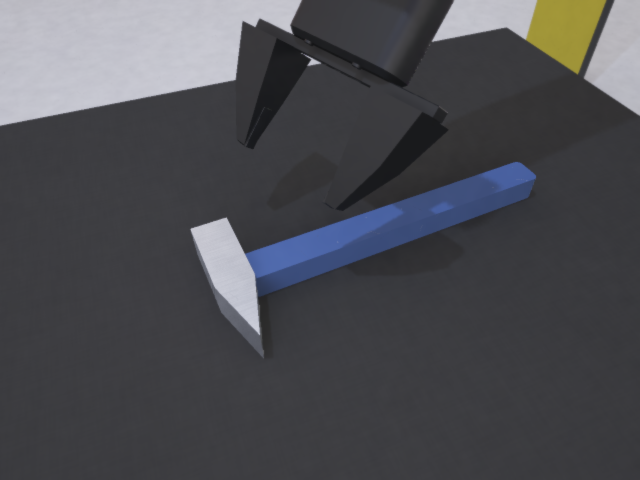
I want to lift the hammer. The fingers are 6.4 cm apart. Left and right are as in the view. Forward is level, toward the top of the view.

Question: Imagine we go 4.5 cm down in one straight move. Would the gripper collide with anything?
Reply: Yes.
